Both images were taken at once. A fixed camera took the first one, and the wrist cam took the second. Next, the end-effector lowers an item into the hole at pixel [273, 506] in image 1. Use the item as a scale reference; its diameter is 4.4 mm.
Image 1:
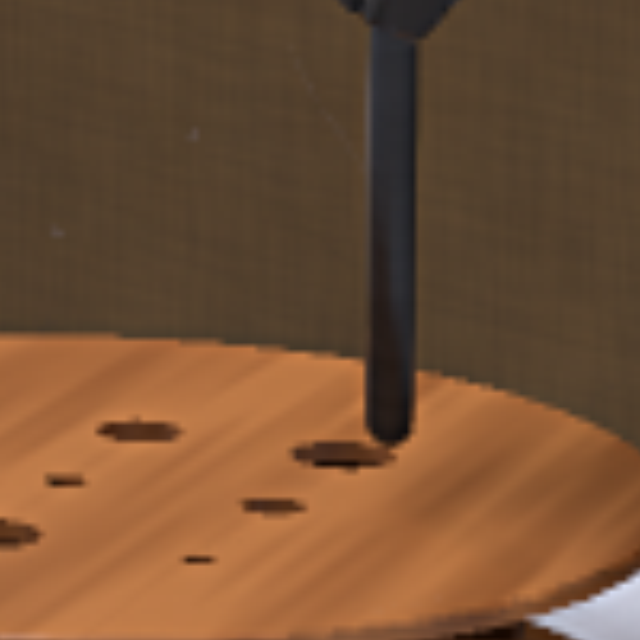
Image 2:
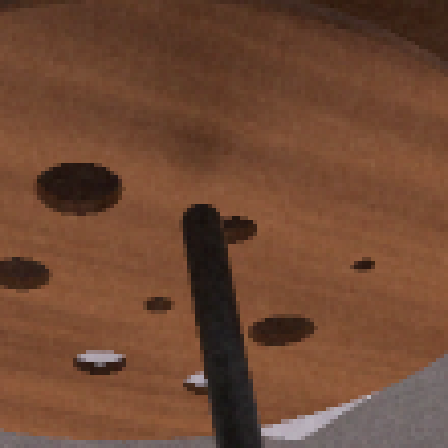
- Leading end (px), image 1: (389, 445)
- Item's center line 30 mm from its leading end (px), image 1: (393, 130)
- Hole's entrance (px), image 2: (233, 230)
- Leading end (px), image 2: (199, 206)
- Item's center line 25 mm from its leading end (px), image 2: (235, 424)
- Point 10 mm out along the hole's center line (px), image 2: (239, 303)
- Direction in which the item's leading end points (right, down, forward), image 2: [-0.17, -0.83, 0.54]
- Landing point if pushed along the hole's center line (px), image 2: (197, 174)
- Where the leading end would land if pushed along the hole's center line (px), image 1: (389, 491)
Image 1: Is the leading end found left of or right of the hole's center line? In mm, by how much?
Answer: Right, 10 mm
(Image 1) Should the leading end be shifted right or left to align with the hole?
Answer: Left
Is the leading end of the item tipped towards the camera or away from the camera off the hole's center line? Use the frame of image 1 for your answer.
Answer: Away
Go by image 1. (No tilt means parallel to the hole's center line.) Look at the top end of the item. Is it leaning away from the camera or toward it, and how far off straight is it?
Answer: Toward the camera, 4 degrees
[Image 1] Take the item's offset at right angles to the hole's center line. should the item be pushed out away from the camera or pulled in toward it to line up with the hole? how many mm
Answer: pulled in toward the camera, 6 mm
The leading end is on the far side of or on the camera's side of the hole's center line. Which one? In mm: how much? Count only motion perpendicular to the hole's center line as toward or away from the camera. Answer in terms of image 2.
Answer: Camera's side, 12 mm
